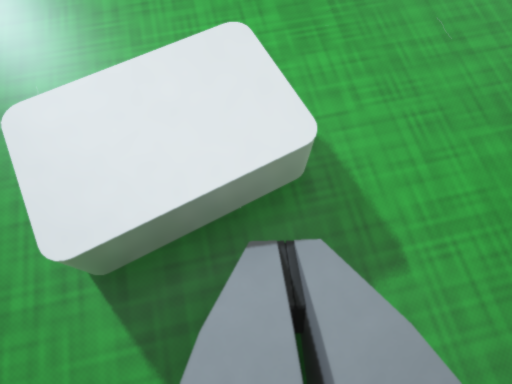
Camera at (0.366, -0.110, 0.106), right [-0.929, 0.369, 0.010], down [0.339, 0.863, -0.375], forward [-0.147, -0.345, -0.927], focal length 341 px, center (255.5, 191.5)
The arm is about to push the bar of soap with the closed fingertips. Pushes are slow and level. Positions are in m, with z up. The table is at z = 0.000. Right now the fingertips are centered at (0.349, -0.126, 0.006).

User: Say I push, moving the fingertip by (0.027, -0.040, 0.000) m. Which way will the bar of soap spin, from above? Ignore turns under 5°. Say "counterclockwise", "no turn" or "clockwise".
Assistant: clockwise

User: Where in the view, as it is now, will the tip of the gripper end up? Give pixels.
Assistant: (160, 169)

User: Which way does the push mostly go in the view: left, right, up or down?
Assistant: left

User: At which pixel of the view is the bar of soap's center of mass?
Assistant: (168, 143)
